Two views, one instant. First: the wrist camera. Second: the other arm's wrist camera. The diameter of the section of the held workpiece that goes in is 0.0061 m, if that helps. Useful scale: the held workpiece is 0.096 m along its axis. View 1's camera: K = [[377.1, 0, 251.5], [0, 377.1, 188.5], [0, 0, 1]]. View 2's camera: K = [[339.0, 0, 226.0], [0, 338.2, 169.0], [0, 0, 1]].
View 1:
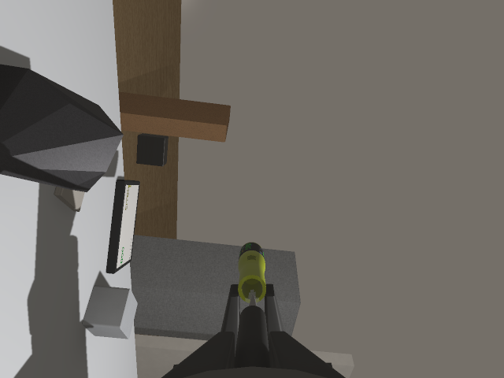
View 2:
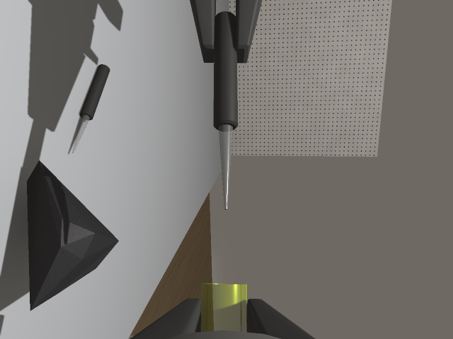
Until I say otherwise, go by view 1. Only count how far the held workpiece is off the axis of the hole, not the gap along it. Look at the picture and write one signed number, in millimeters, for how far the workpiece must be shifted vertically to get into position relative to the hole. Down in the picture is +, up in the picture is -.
+4.3 mm
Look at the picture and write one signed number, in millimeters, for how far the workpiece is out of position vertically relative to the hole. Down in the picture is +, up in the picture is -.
-4.3 mm
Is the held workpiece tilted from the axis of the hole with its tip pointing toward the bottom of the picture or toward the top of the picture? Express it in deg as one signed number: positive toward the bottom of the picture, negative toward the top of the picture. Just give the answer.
1
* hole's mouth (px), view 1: [252, 289]
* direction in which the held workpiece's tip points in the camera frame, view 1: [0.01, 0.02, 1.00]
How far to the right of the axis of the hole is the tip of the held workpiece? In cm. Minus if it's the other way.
0.04
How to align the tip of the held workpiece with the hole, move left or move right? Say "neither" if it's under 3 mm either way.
neither
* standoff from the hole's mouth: 2.85 cm
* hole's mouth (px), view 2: [224, 283]
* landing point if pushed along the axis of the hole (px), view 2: [225, 283]
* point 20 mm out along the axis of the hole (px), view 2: [224, 229]
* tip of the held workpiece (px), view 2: [225, 209]
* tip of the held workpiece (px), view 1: [253, 295]
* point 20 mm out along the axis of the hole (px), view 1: [252, 298]
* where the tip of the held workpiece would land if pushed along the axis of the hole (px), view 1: [252, 281]
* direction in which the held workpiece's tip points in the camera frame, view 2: [0.00, 0.95, -0.32]
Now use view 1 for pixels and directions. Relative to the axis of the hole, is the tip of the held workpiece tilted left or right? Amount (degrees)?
1 degree right
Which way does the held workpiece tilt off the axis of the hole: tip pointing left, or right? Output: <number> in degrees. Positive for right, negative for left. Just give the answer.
1
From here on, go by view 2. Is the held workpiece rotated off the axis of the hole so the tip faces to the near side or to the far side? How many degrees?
1 degree to the near side
